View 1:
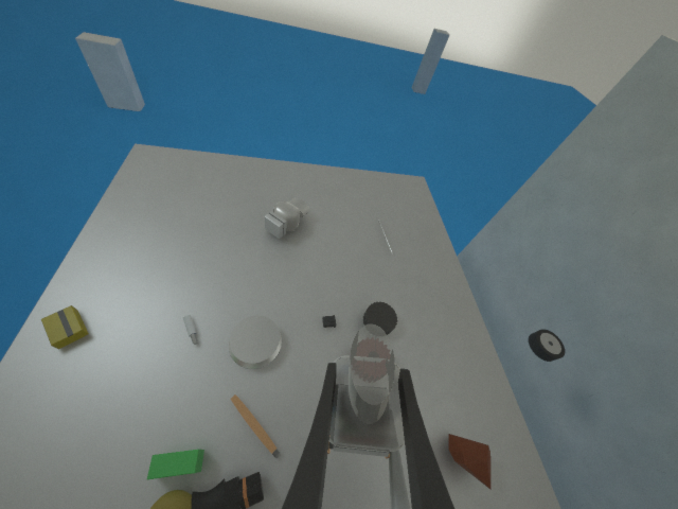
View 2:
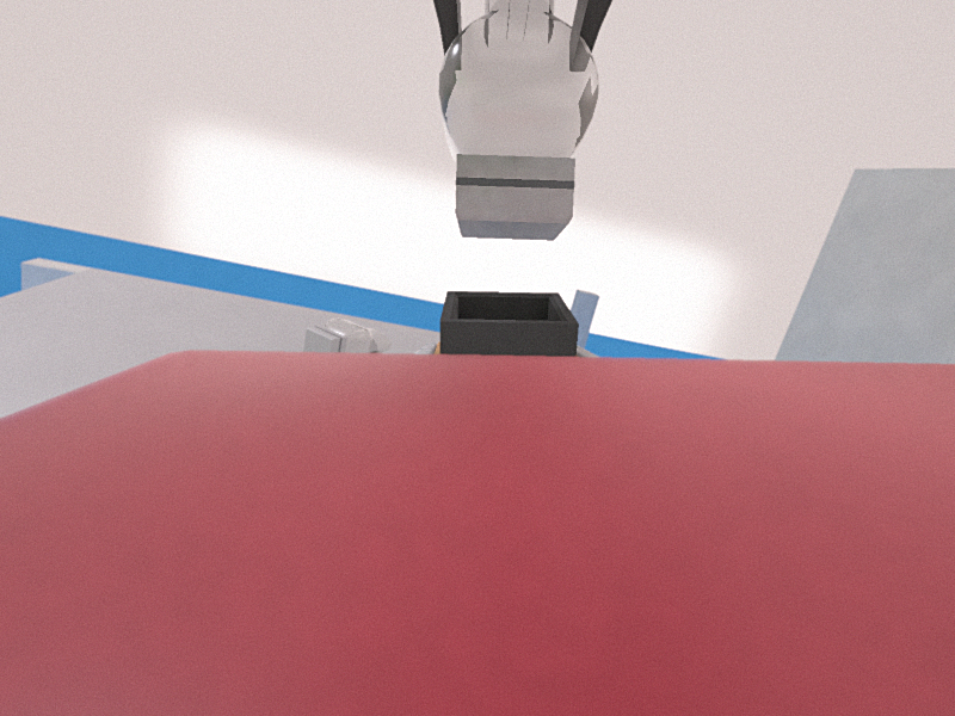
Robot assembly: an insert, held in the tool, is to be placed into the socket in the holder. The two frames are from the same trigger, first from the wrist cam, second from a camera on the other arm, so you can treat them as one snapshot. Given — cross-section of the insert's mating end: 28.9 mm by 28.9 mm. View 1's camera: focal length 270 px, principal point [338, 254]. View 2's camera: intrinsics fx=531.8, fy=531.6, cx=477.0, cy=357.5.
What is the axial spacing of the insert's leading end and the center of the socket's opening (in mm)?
22.2 mm
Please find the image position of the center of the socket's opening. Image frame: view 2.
[505, 305]
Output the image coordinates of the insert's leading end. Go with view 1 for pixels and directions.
[360, 424]
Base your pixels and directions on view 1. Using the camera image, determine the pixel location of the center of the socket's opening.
[359, 416]
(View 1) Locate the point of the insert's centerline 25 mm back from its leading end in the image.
[364, 406]
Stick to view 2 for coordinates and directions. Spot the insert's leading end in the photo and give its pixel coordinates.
[510, 231]
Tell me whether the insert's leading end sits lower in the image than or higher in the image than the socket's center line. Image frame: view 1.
Lower
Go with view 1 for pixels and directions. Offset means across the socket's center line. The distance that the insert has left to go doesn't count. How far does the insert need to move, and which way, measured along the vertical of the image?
5.5 mm toward the top
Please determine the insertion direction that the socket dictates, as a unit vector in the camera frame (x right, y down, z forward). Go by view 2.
[-0.02, 0.94, 0.34]
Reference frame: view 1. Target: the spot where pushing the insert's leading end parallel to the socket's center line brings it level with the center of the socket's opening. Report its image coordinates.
[359, 426]
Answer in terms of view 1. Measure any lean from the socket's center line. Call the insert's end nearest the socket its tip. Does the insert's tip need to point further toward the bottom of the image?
No
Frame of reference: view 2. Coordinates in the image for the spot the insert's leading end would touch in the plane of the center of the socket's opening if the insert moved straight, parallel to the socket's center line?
[507, 310]
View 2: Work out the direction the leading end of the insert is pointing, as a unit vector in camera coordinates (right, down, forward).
[-0.04, 1.00, 0.06]
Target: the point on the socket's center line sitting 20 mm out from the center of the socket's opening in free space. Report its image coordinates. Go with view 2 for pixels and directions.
[508, 236]
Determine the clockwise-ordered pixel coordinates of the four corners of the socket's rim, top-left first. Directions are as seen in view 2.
[457, 293], [549, 294], [563, 319], [454, 317]
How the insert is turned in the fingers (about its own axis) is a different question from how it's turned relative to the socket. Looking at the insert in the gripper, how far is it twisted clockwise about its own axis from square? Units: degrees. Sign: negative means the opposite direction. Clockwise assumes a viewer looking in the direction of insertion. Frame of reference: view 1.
0
